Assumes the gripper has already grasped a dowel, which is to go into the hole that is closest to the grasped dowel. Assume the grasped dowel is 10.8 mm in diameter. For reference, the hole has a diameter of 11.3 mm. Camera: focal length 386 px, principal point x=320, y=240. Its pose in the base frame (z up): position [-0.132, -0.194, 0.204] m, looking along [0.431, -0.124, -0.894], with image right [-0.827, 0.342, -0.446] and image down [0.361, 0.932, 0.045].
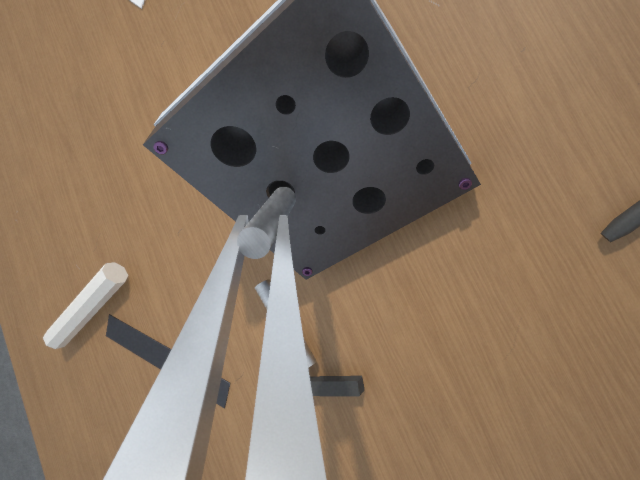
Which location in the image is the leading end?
x=284, y=198
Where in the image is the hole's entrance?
x=280, y=192
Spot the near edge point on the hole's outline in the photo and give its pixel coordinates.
x=281, y=182
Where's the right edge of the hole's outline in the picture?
x=292, y=194
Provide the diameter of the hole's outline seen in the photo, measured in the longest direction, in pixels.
24 px
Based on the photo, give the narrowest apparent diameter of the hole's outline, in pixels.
20 px
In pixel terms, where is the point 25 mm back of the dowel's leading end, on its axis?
x=273, y=213
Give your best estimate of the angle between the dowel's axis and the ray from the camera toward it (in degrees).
17°
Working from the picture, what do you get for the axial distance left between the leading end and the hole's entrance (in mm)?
3.3 mm
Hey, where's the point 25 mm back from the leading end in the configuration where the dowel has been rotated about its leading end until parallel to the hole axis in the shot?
x=280, y=234
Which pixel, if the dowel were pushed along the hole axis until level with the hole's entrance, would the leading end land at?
x=284, y=194
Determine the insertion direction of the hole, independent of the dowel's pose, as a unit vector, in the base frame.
[0.08, -0.72, -0.69]
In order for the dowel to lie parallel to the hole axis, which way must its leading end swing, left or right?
Left
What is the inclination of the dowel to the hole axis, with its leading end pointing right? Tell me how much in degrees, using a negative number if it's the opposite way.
8
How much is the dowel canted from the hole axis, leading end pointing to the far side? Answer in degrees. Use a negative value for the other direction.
21
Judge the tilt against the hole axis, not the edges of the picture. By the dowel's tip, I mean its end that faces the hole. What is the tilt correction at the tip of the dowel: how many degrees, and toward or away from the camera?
21° toward the camera
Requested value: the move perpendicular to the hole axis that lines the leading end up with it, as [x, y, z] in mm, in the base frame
[1.0, -1.3, 1.4]
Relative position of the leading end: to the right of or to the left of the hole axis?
Right
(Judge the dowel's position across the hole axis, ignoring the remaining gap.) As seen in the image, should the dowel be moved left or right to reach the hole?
Left
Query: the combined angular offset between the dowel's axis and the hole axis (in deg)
22°
